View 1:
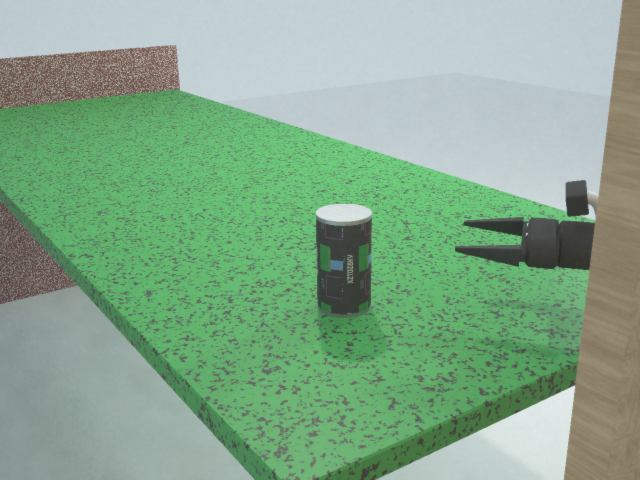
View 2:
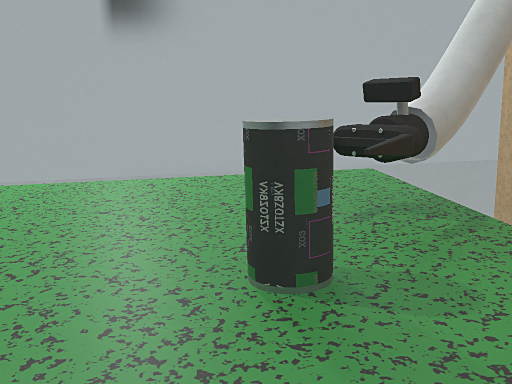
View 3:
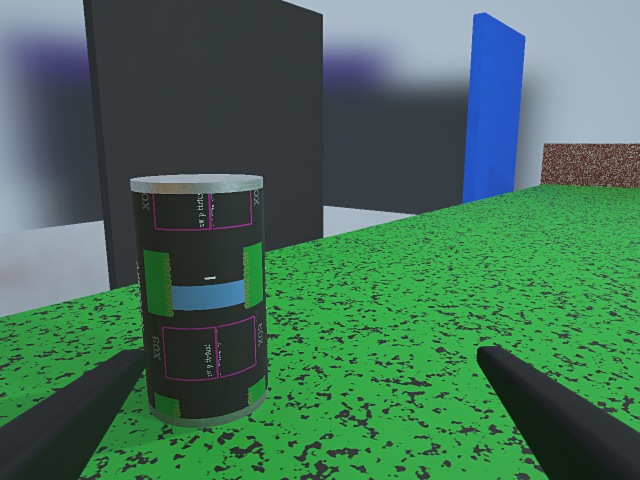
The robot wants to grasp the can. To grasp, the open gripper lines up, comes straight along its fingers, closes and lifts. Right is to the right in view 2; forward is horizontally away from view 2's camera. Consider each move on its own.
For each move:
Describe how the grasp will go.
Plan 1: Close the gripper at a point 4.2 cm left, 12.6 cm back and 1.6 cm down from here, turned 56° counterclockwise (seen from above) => It's held firmly, and lifts cleanly.
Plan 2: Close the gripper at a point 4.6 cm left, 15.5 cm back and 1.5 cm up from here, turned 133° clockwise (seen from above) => It slips out as the fingers close.
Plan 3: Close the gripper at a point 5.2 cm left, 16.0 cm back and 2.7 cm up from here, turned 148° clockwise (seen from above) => It slips out as the fingers close.
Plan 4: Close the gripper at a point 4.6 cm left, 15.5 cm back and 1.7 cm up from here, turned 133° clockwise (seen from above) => A finger catches its edge, and pushes it aside.
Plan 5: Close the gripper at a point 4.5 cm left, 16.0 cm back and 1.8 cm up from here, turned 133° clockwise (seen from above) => It slips out as the fingers close.
